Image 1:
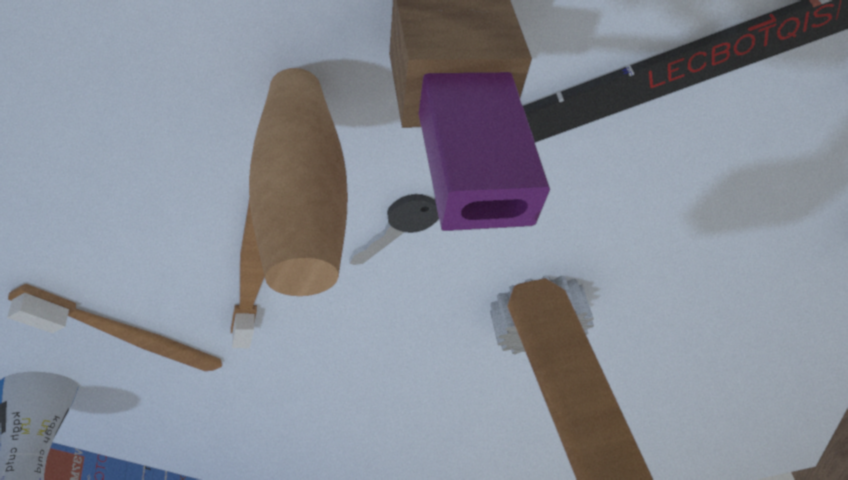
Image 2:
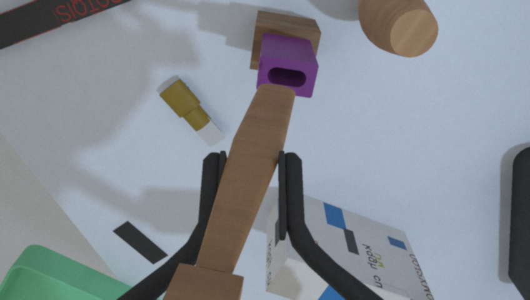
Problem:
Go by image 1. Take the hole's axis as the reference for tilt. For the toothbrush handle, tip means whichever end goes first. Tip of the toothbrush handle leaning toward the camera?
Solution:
Yes
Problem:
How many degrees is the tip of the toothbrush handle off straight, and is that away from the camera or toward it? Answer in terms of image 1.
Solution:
3°, toward the camera
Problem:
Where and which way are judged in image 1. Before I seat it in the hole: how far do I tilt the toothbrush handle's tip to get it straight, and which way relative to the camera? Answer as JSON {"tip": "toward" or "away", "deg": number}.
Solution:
{"tip": "away", "deg": 3}
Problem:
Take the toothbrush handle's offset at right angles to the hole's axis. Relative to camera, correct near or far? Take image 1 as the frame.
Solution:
Near
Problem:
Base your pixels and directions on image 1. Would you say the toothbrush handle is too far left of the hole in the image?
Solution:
No
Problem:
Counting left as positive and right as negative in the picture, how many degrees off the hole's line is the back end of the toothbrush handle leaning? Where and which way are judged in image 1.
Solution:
-7°
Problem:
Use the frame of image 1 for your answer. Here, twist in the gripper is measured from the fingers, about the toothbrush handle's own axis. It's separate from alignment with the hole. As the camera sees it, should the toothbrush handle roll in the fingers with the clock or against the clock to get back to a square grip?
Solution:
against the clock
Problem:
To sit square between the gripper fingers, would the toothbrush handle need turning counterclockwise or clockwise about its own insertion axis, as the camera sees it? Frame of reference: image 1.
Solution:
Counterclockwise
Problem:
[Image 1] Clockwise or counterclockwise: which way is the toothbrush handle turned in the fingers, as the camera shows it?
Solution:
clockwise
